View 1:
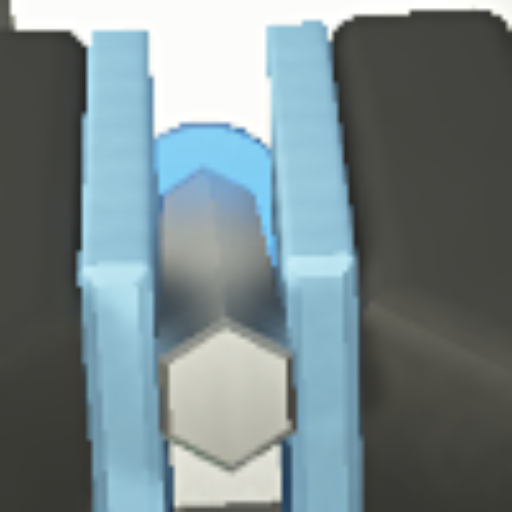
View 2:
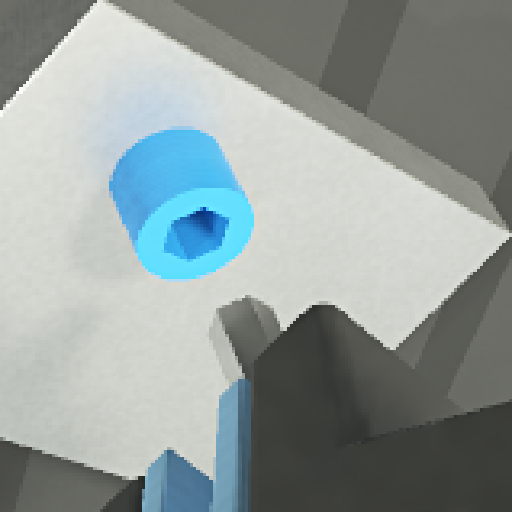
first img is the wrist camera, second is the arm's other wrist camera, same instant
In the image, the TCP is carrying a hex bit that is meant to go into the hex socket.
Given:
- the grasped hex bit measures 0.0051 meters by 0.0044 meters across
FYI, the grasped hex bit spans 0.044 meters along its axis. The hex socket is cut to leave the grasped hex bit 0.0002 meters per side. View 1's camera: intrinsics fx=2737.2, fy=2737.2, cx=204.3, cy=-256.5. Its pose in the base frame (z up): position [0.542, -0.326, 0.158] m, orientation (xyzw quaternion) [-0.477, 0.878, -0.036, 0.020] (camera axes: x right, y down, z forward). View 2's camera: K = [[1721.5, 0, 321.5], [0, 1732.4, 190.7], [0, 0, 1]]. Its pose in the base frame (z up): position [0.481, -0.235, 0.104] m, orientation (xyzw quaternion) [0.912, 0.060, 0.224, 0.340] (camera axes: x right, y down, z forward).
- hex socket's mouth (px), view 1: [206, 219]
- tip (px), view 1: [209, 221]
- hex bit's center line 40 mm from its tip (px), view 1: [226, 376]
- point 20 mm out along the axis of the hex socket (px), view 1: [206, 260]
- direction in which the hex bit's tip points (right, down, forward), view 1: [-0.01, 0.04, 1.00]
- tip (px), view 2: [238, 317]
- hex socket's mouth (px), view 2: [196, 234]
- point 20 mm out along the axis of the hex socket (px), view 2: [288, 428]
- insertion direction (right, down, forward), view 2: [-0.37, -0.65, 0.67]
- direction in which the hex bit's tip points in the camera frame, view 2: [-0.33, -0.64, 0.69]
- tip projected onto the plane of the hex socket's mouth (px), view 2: [201, 239]
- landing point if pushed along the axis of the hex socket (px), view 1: [209, 206]
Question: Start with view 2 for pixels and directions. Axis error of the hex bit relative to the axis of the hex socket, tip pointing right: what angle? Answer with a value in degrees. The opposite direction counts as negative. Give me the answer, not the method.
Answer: +2
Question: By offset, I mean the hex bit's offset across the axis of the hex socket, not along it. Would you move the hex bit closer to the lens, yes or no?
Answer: Yes
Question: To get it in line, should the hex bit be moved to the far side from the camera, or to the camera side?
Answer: To the camera side, 0.7 mm.
